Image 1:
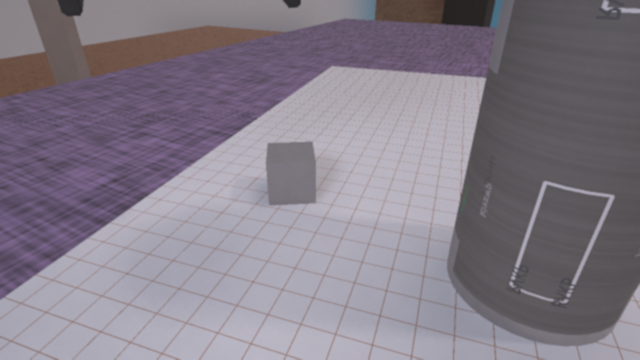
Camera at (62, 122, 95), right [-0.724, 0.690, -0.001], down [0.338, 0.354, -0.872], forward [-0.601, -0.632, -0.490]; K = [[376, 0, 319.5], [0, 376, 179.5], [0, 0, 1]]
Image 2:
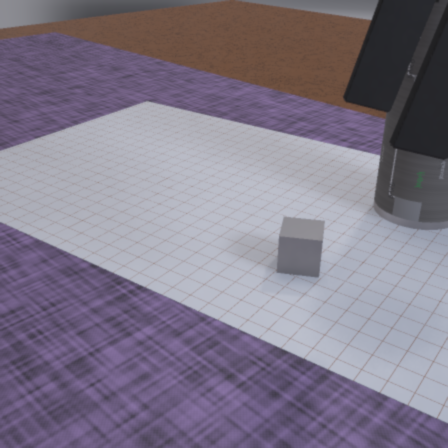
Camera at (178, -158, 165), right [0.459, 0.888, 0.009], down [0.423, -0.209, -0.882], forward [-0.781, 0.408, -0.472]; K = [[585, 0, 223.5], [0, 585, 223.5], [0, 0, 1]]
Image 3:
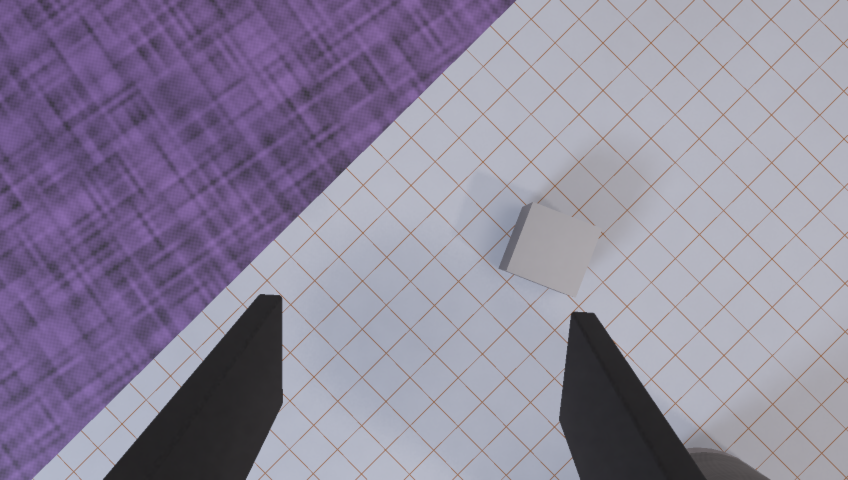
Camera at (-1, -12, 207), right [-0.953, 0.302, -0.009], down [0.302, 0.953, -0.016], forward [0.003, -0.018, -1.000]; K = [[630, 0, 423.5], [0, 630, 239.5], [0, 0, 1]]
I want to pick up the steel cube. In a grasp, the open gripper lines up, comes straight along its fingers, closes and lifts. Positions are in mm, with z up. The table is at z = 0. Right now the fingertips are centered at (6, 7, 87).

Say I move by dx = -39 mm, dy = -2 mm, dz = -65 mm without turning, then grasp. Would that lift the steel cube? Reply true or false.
false
